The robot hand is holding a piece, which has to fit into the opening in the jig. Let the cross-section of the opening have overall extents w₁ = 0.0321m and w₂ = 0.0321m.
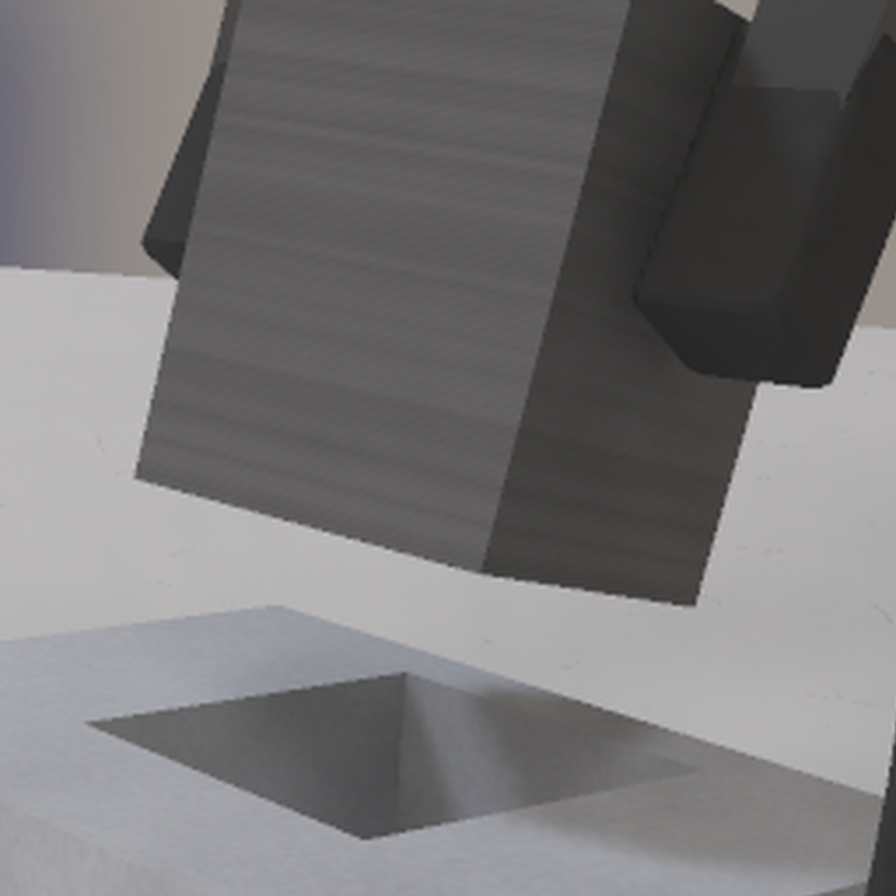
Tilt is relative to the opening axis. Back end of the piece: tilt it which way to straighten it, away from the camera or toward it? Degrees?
Toward the camera, 8°
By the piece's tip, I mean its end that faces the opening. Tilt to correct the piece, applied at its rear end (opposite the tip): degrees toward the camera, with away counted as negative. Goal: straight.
8°
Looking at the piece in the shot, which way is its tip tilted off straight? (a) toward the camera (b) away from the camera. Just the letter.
a
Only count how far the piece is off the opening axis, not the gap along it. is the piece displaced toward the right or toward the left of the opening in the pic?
toward the right
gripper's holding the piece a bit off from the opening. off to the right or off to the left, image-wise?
to the right
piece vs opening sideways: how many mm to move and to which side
1 mm, left
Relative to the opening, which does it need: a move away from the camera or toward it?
toward
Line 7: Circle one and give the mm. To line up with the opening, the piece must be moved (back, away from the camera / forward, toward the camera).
Forward, toward the camera, 2 mm
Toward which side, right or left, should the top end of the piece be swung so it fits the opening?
left
